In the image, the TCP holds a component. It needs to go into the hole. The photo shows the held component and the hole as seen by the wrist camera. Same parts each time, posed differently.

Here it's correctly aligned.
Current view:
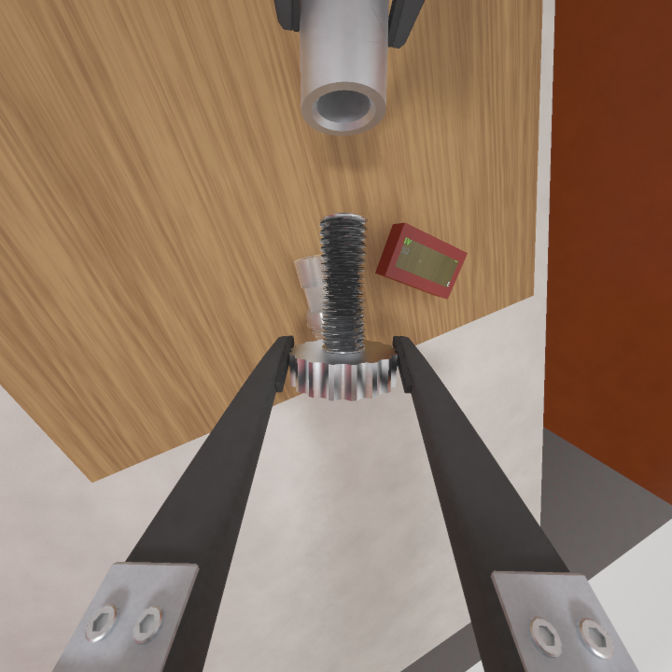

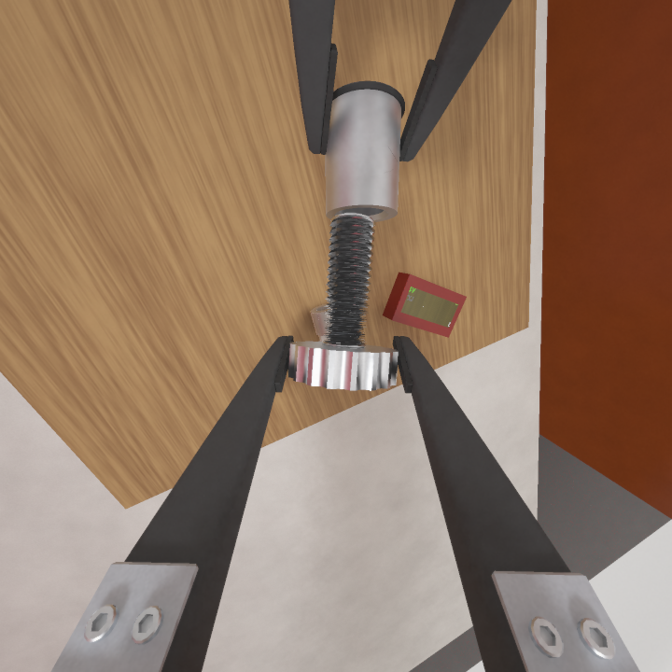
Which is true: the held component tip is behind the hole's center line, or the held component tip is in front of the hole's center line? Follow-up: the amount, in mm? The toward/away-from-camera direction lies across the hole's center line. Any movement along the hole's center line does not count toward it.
5.2 mm in front

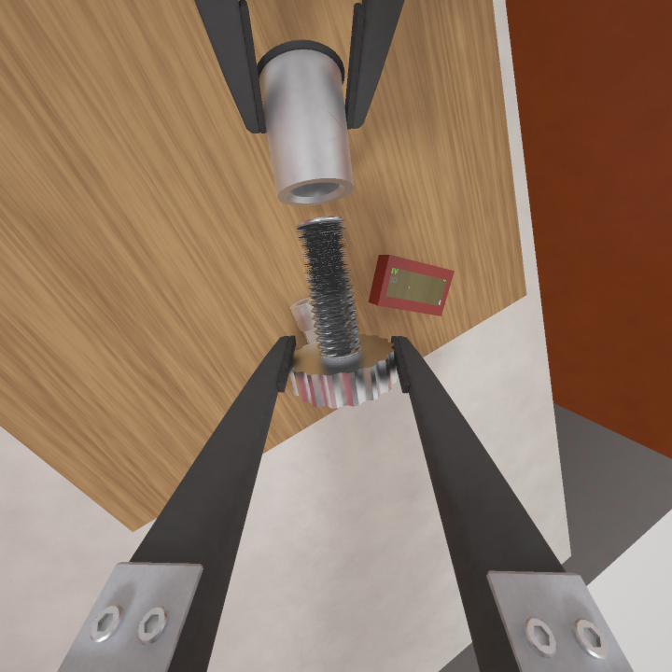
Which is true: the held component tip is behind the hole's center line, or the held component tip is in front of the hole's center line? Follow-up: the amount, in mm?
10.4 mm in front

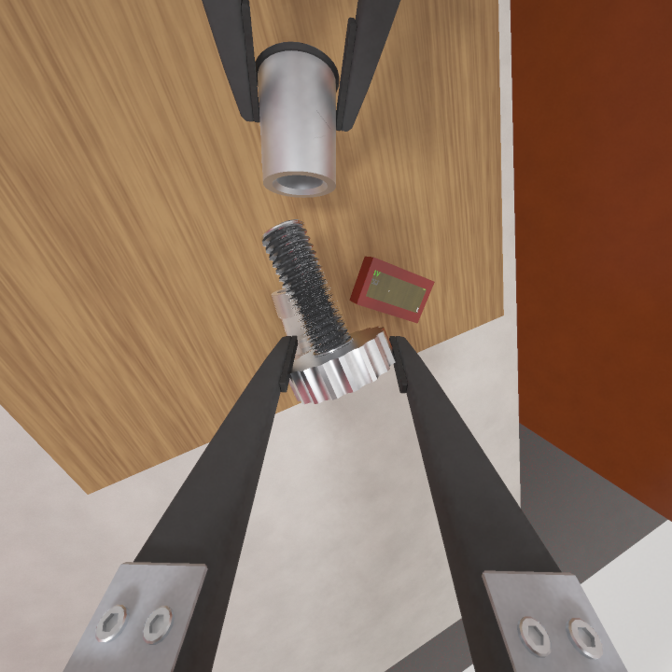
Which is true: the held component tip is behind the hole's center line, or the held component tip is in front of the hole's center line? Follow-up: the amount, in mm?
9.5 mm in front

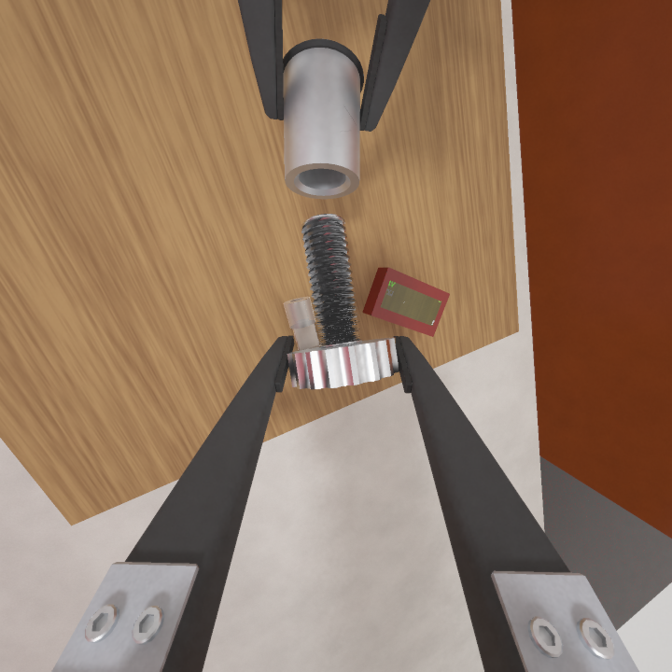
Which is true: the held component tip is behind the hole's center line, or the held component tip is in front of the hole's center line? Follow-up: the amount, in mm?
2.1 mm behind

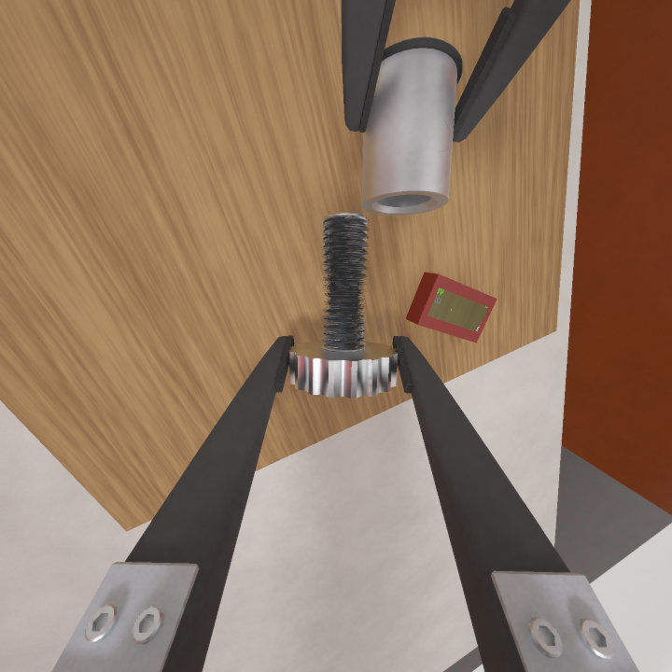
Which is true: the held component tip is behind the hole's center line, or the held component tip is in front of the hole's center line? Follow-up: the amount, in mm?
4.8 mm behind

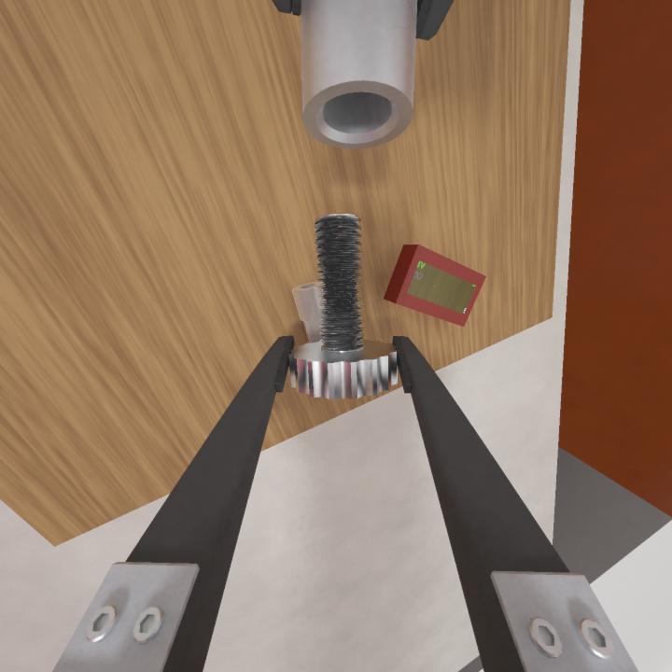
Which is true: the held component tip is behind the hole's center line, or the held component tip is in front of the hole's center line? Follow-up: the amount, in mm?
27.8 mm behind

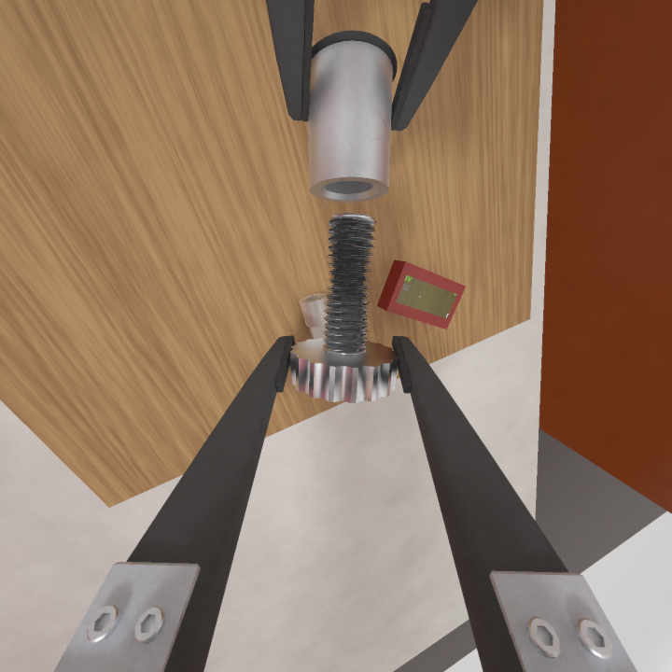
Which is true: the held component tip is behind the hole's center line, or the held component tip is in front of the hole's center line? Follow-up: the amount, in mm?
3.6 mm in front
